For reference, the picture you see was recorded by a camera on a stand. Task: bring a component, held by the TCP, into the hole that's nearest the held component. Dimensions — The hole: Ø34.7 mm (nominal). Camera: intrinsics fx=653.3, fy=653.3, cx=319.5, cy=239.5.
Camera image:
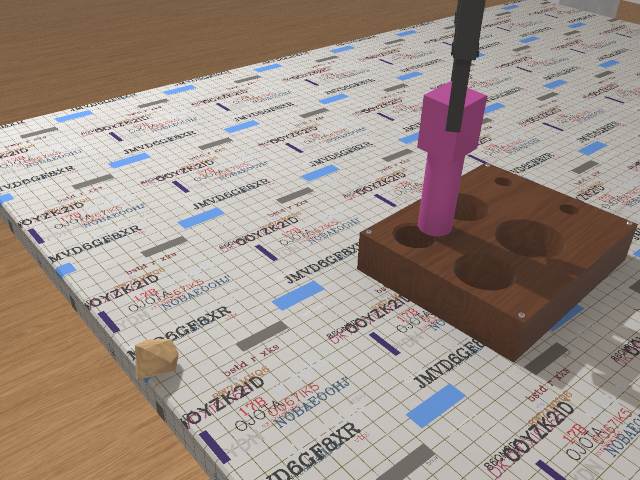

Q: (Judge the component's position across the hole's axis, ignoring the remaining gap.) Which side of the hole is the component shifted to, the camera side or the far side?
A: The far side, 14.2 mm.

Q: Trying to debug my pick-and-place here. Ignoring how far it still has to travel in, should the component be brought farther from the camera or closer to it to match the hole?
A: Closer

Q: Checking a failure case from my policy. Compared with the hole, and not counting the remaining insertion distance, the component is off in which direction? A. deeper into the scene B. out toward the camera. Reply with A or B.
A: A

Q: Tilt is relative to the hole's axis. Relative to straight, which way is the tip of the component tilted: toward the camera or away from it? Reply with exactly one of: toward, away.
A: away

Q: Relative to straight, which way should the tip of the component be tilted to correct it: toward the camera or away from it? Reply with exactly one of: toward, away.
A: toward

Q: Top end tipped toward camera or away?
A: toward

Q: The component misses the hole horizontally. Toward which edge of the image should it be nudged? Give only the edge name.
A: left

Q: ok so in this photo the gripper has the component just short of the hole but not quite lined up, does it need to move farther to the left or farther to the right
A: farther to the left
